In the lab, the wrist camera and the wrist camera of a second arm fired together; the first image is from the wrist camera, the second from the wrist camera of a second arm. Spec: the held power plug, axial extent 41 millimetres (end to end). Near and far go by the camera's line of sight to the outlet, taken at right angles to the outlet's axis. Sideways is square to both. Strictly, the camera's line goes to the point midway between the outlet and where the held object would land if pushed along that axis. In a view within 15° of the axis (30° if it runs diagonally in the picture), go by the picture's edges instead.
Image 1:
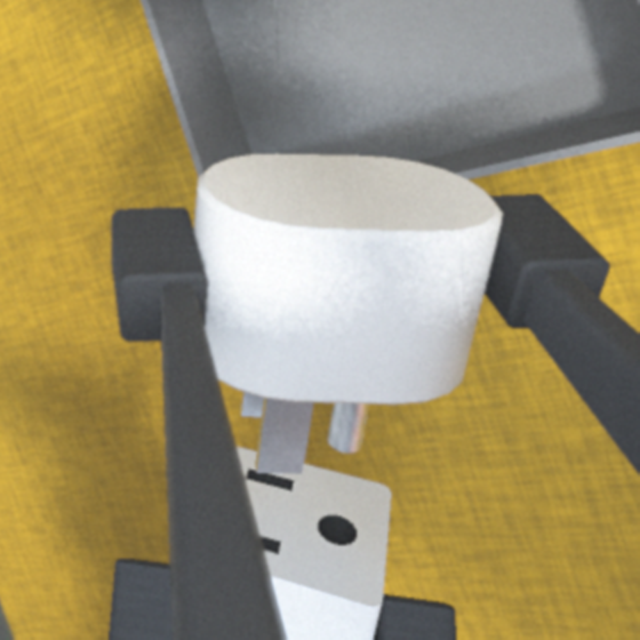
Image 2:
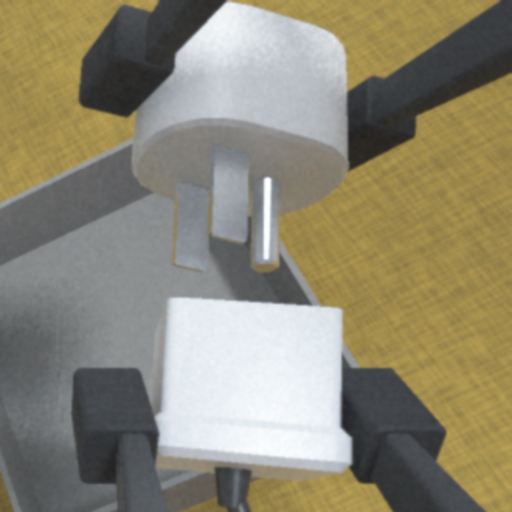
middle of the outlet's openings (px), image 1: [296, 518]
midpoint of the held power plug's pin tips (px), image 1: [303, 443]
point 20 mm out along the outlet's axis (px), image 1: [313, 417]
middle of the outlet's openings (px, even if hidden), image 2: [239, 322]
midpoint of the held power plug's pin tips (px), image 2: [234, 261]
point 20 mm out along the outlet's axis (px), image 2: [245, 208]
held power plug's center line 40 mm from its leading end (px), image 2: [240, 64]
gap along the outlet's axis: 11.9 mm
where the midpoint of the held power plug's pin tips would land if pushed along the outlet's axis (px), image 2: [231, 327]
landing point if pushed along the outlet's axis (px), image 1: [294, 500]
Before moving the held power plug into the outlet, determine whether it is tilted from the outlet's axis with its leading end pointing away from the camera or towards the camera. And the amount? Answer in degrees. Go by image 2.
towards, 5°
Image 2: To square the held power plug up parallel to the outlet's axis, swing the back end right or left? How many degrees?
right, 1°
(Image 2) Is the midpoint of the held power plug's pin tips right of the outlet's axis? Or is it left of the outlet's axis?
left
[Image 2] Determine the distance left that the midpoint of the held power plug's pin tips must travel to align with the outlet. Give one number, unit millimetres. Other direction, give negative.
-1.4
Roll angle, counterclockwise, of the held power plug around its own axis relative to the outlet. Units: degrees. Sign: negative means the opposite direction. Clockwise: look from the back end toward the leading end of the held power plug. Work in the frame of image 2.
20
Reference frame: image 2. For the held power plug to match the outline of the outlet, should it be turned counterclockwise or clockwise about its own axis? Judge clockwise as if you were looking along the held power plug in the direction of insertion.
clockwise
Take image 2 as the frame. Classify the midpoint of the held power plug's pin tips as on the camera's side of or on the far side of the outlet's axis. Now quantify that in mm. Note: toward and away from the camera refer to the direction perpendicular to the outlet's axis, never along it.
far side, 3.2 mm
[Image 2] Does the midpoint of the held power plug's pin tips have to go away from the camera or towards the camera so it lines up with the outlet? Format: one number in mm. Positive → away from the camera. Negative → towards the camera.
-3.2
